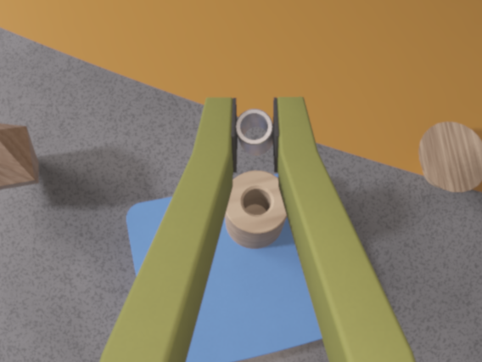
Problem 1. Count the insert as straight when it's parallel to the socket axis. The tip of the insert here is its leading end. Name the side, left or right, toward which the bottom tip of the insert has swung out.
right
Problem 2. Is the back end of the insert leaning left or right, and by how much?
Left, 3.1°
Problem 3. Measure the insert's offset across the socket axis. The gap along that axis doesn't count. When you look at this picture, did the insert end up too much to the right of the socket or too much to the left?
left
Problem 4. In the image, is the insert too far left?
Yes
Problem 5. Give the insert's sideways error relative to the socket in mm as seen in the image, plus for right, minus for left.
-2.7 mm
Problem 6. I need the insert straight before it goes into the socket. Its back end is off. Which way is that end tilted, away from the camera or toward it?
Toward the camera.
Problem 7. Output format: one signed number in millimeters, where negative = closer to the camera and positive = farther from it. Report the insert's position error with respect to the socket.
6.2
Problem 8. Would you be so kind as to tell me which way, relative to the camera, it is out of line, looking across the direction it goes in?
Away from the camera
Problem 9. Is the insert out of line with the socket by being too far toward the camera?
No
